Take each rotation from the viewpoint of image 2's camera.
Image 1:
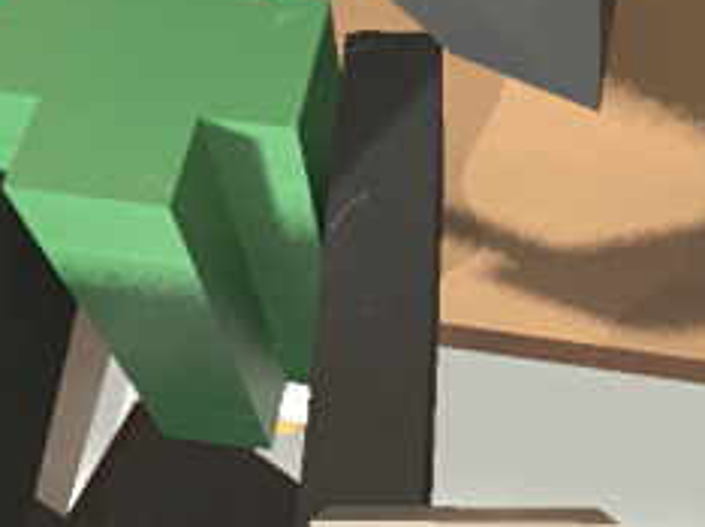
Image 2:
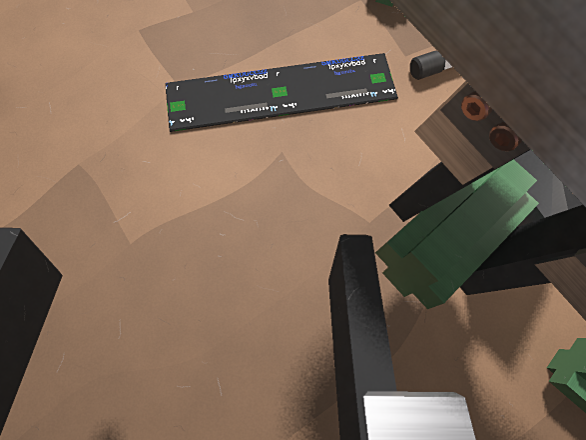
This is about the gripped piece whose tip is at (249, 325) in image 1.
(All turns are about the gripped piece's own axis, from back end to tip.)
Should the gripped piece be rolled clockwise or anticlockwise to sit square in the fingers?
Clockwise

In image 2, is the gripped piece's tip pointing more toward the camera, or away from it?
Toward
